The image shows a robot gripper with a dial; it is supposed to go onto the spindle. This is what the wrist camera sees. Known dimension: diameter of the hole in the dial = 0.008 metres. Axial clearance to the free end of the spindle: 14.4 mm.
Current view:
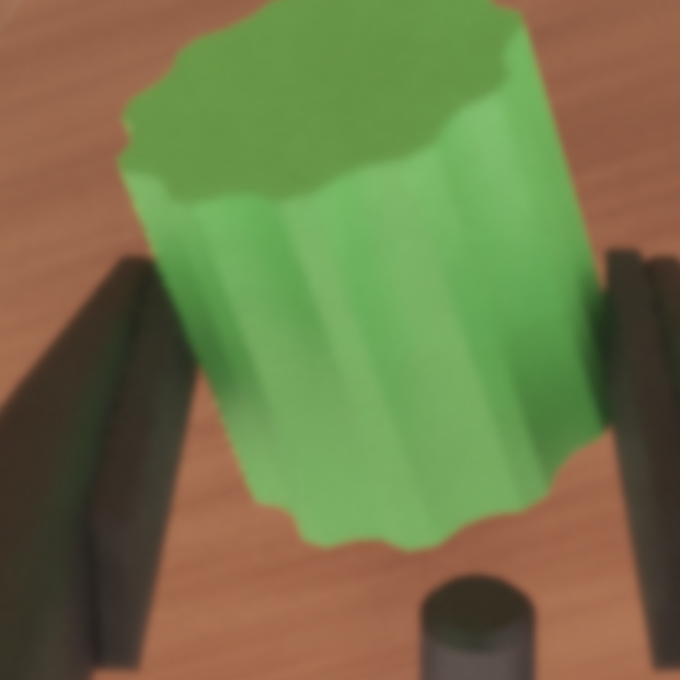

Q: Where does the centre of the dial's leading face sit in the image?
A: (432, 404)
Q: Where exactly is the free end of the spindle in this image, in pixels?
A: (478, 602)
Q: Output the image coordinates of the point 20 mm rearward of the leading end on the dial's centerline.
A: (338, 135)
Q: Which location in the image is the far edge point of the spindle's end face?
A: (477, 573)
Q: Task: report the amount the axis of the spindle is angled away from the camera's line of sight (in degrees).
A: 53 degrees
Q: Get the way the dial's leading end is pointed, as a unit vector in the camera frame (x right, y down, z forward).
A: [0.27, 0.88, 0.39]
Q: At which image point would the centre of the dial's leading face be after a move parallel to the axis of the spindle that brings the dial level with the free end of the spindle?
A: (431, 603)
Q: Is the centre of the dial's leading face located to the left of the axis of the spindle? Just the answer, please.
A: yes
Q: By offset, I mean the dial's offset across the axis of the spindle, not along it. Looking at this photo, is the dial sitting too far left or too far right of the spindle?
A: It's sitting too far left.
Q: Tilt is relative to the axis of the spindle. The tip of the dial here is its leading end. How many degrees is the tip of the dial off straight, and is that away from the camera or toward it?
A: 7°, away from the camera
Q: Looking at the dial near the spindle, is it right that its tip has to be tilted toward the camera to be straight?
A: Yes
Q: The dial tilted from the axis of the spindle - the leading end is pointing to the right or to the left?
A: right
